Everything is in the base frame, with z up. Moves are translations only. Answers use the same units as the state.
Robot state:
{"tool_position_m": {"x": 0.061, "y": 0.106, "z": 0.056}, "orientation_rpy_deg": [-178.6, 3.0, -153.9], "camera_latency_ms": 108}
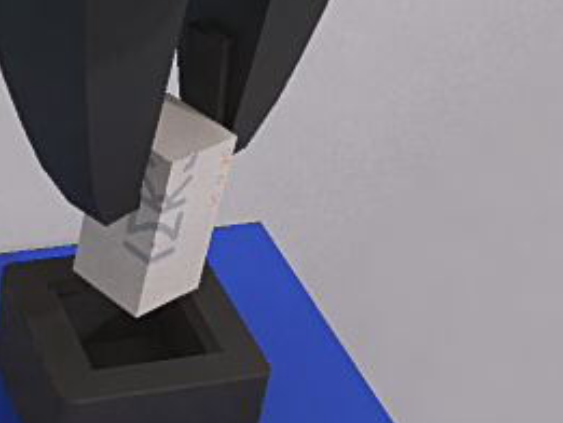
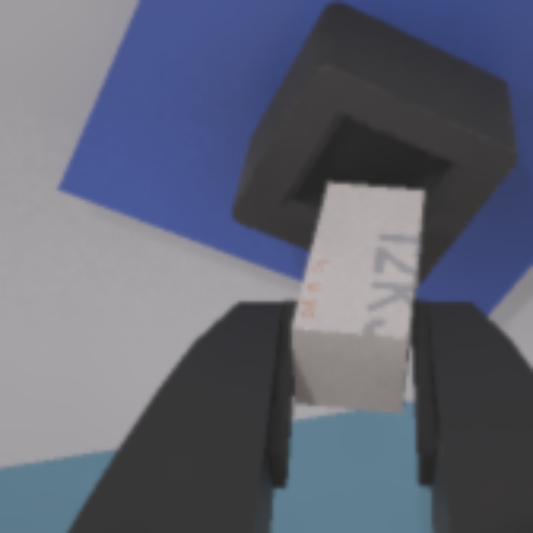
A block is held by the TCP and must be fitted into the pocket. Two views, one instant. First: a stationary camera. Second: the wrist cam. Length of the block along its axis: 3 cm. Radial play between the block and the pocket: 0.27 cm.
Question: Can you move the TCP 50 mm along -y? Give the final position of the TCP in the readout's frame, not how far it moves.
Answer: {"x": 0.061, "y": 0.056, "z": 0.056}
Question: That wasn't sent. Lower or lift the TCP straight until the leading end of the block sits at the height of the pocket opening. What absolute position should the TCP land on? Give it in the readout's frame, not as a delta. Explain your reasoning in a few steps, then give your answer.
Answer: Now at {"x": 0.061, "y": 0.106, "z": 0.056}
Move by {"x": 0.000, "y": 0.000, "z": -0.009}
x: 0.061 + 0.000 = 0.061
y: 0.106 + 0.000 = 0.106
z: 0.056 - 0.009 = 0.047
=> {"x": 0.061, "y": 0.106, "z": 0.047}
